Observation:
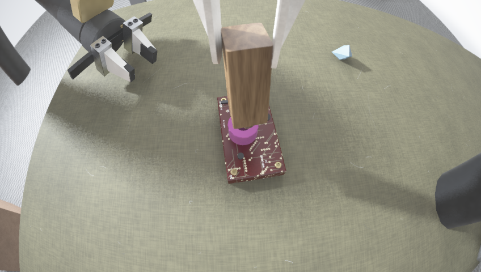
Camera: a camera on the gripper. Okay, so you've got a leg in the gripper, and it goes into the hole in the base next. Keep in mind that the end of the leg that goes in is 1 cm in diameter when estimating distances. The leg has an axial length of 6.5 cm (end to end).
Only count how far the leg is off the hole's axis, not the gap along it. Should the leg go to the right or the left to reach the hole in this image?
The left
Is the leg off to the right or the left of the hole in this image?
The right
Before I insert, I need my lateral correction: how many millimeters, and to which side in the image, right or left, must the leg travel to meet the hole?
2.8 mm, left
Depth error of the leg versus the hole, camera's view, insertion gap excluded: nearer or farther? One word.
nearer
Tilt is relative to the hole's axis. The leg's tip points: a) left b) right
b
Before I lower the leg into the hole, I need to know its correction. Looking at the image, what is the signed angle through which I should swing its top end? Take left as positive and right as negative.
-2°
